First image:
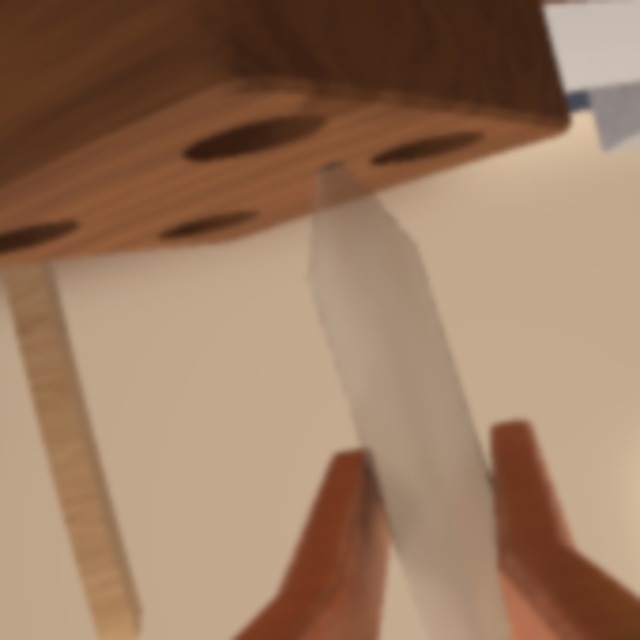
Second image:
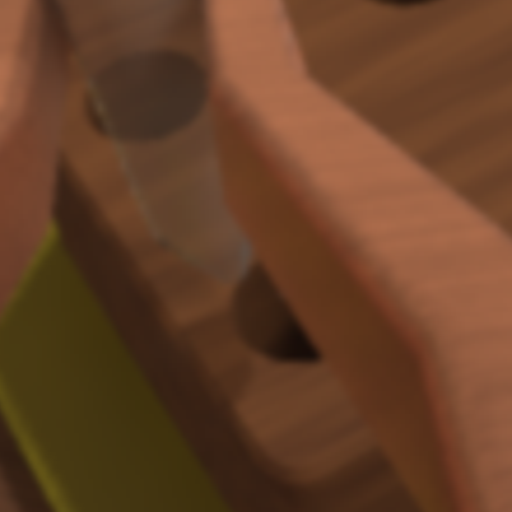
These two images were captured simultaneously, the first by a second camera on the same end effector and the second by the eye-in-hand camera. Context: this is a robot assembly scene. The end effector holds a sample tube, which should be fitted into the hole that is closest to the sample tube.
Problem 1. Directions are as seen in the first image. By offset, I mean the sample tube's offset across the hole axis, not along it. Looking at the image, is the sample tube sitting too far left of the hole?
No
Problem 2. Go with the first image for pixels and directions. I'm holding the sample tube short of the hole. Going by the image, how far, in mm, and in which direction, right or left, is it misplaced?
7 mm, right
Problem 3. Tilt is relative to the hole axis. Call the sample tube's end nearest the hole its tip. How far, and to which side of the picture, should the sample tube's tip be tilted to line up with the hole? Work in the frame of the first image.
4° to the right
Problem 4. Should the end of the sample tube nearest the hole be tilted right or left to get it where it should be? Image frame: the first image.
right
